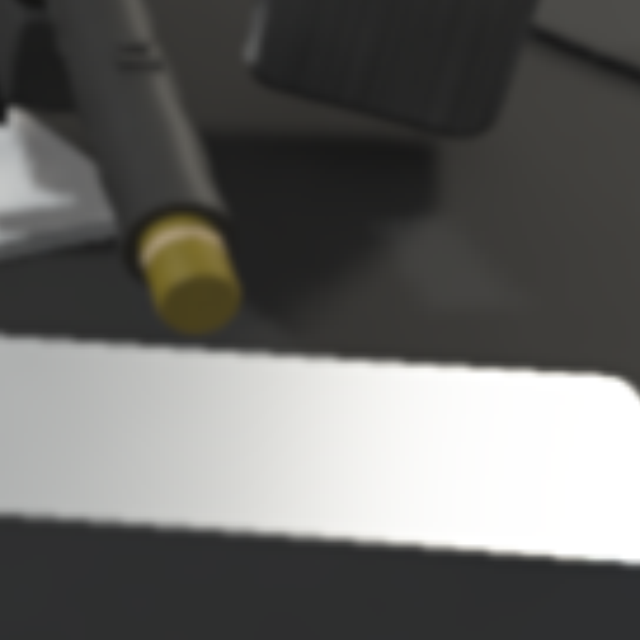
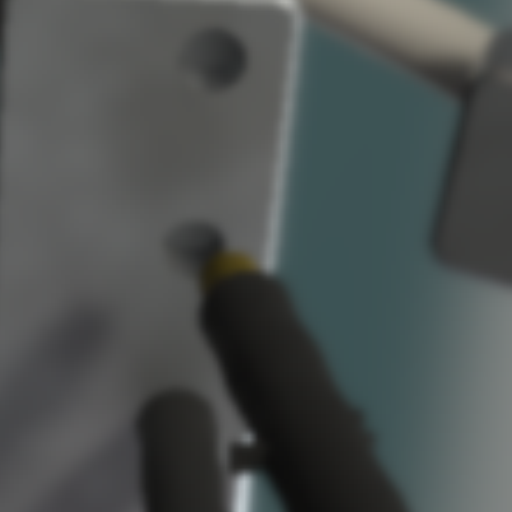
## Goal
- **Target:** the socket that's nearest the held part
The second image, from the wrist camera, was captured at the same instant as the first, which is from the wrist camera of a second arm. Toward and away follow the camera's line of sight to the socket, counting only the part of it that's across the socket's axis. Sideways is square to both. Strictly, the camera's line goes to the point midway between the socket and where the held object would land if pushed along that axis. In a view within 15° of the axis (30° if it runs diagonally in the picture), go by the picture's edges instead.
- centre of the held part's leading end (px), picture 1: x=199, y=304
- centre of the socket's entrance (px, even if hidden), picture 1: x=177, y=454
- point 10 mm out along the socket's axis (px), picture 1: x=137, y=355
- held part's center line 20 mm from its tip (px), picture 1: x=137, y=127
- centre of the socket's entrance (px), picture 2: x=193, y=249
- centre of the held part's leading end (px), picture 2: x=228, y=277
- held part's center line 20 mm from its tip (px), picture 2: x=293, y=409
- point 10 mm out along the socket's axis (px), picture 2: x=201, y=302
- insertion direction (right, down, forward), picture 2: [-0.01, -0.35, 0.94]
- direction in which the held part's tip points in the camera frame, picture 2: [-0.16, -0.36, 0.92]
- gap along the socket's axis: 14.2 mm
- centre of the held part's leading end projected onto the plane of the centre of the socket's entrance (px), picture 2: x=215, y=203
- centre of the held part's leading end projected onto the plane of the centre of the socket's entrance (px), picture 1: x=265, y=438

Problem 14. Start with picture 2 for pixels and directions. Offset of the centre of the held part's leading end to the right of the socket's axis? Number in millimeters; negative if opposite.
2.6

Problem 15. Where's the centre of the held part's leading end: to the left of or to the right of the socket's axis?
right

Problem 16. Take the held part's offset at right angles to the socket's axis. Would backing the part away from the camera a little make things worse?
No

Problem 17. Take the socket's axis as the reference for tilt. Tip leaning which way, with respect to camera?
Toward the camera.

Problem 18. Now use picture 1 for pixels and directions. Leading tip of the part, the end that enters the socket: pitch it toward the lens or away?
Toward the lens

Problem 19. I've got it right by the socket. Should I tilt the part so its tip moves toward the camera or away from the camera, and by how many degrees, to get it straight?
Tip toward the camera, 8°
